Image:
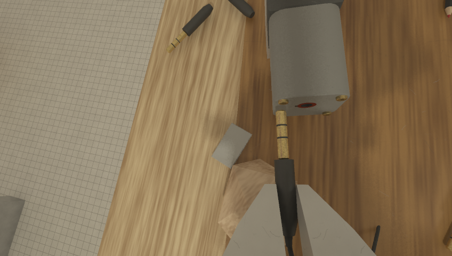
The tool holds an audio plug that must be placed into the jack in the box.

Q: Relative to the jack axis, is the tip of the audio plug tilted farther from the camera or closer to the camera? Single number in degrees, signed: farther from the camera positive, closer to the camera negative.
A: 0
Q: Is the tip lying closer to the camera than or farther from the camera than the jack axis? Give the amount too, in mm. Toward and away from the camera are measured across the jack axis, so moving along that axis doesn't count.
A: Hard to tell from this view: somewhere between 12 mm closer and 1 mm closer. I'd look again from closer, or from another side.
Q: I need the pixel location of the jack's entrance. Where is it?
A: (306, 105)
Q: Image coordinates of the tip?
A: (280, 110)
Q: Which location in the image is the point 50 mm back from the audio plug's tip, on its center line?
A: (285, 194)
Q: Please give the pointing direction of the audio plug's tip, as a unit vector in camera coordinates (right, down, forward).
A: [-0.01, -0.98, 0.19]
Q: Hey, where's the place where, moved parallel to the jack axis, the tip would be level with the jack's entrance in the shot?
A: (280, 103)
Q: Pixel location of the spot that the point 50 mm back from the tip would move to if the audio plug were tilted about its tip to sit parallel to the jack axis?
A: (286, 194)
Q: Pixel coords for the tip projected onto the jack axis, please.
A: (307, 111)
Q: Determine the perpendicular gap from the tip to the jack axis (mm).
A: 18 mm
